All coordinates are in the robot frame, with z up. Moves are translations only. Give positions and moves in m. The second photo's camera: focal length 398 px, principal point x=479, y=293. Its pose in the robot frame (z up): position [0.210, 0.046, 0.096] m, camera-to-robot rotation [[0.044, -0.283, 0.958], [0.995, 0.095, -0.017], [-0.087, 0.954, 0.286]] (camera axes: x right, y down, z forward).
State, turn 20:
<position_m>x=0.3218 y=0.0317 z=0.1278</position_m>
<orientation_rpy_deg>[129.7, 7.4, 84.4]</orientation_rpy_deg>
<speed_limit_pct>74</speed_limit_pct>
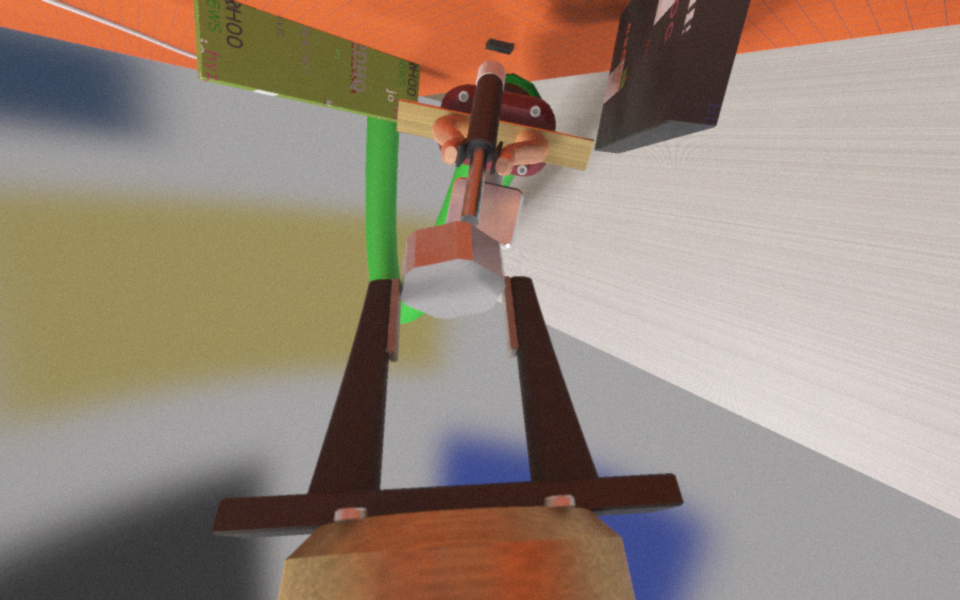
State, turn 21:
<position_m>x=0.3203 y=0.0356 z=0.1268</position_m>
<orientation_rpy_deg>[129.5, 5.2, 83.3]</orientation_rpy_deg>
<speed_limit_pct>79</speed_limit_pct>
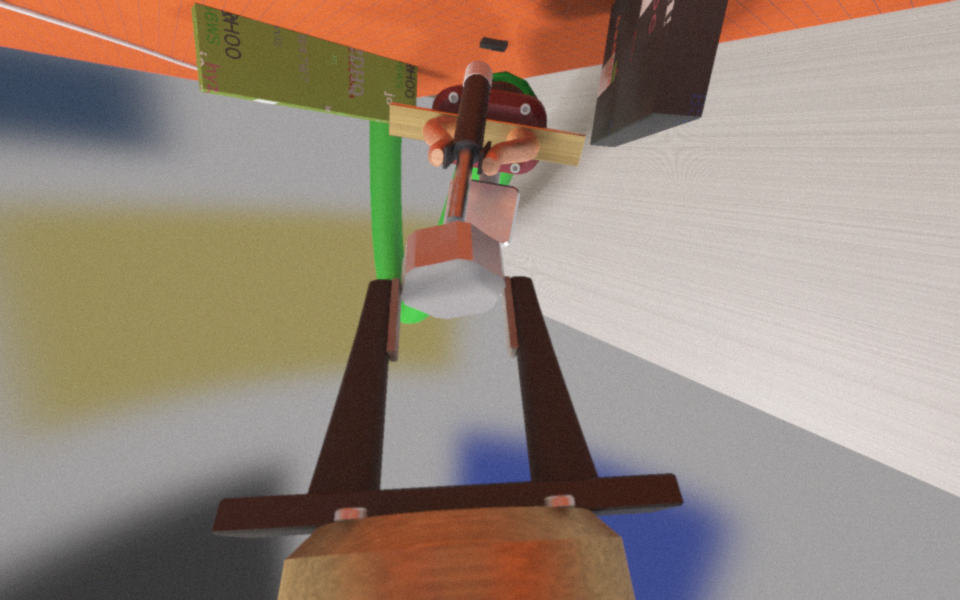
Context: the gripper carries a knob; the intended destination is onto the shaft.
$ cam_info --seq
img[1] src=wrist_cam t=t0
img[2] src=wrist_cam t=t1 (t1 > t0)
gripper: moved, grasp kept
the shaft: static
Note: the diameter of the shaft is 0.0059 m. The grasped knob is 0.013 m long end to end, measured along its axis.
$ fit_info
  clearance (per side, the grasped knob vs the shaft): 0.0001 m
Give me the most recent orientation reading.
[129.5, 5.2, 83.3]

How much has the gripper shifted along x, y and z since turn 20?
x=-0.0015 y=0.0039 z=-0.0010

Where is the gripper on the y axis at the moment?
0.0356 m

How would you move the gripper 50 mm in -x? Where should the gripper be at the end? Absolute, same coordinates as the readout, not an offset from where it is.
x=0.2703 y=0.0356 z=0.1268
